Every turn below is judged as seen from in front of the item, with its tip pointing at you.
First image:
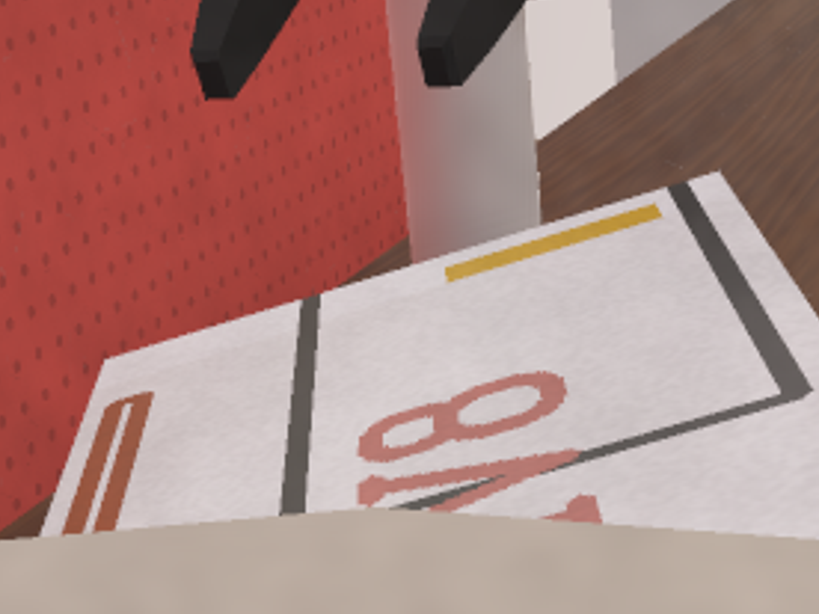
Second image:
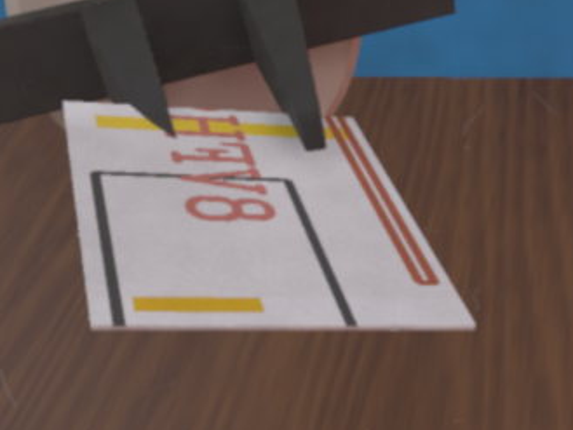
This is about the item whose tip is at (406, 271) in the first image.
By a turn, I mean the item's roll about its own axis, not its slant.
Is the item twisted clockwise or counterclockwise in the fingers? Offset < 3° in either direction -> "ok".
Clockwise
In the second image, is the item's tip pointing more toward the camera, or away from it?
Toward
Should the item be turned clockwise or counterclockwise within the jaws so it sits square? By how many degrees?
17° counterclockwise
